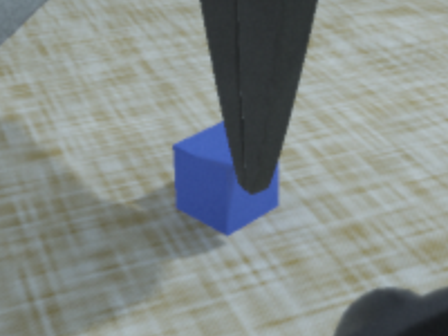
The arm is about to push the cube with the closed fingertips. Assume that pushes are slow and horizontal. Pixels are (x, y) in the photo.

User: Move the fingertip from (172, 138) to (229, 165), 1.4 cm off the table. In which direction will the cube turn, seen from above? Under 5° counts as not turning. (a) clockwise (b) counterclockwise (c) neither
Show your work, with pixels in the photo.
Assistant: In the photo, it goes mostly right.
The center of mass is at (226, 176).
The push's line passes above the center of mass.
Pushing right, above the center of mass, turns it clockwise.
Answer: a
